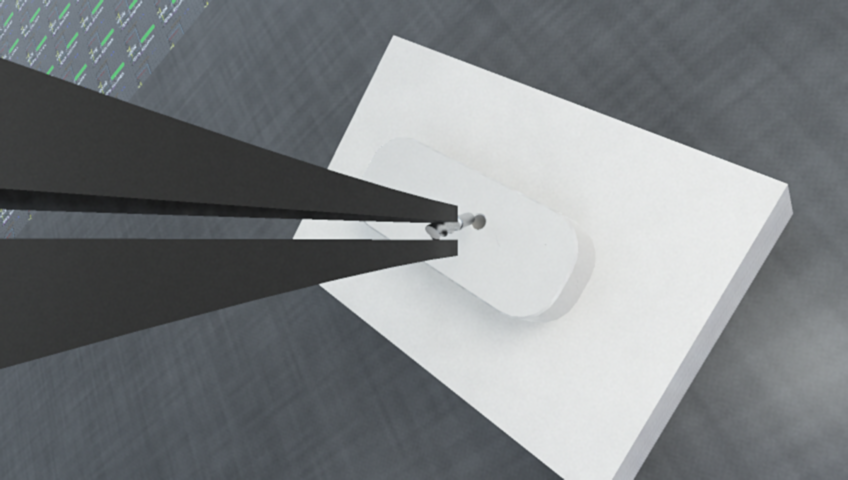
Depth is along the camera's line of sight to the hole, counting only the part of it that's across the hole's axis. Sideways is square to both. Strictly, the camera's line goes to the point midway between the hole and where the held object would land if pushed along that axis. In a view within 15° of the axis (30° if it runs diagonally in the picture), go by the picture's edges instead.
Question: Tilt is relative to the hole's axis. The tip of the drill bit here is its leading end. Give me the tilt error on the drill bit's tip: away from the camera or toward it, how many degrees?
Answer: Away from the camera, 26°

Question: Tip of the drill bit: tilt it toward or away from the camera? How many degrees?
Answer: Toward, 26°

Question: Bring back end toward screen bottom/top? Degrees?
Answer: Toward screen top, 5°

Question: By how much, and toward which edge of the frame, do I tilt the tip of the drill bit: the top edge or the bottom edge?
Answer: 5° toward the bottom edge
